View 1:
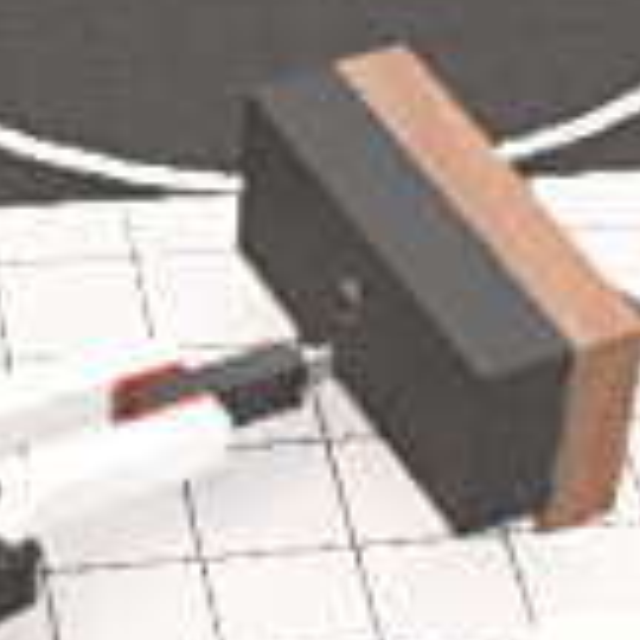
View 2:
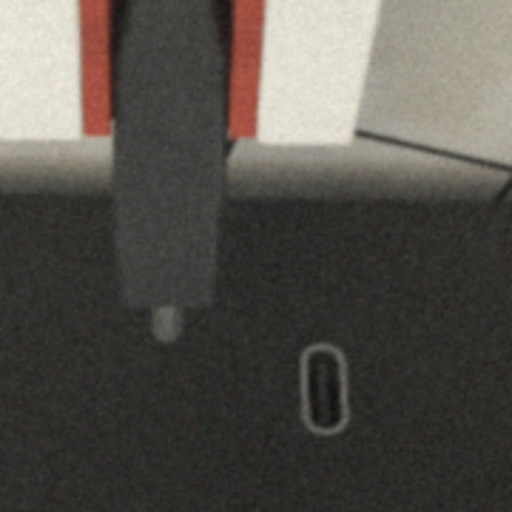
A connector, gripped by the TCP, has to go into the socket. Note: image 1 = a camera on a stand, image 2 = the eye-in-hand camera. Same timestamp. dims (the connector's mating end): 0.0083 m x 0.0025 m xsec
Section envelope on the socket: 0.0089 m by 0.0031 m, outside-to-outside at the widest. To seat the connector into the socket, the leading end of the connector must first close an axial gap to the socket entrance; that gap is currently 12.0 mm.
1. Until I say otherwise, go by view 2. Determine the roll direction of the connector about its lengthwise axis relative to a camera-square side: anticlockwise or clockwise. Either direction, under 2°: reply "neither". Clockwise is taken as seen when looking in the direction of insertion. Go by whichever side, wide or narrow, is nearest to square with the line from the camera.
neither

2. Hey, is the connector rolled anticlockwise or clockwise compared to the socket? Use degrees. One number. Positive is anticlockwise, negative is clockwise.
0

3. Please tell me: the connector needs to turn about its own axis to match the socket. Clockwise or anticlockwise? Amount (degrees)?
0°

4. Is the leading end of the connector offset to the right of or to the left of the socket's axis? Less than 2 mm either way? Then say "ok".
left

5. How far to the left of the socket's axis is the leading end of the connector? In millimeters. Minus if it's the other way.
+14

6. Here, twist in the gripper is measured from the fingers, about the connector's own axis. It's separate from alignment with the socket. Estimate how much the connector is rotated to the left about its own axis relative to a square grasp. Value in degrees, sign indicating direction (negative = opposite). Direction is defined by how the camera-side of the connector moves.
0

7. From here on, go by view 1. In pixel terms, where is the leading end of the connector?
(329, 362)

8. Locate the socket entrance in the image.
(349, 298)

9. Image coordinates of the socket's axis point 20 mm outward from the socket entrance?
(256, 325)

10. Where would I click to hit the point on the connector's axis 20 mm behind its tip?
(235, 391)

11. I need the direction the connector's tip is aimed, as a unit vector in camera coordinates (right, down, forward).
[0.85, -0.24, 0.47]

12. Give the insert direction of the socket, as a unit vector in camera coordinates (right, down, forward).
[0.85, -0.24, 0.47]

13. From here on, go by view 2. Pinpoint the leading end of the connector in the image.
(167, 304)

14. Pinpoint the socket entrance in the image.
(324, 388)

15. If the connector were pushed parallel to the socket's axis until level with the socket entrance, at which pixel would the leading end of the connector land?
(165, 383)

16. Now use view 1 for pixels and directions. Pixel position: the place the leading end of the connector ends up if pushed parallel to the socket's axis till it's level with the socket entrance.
(385, 346)
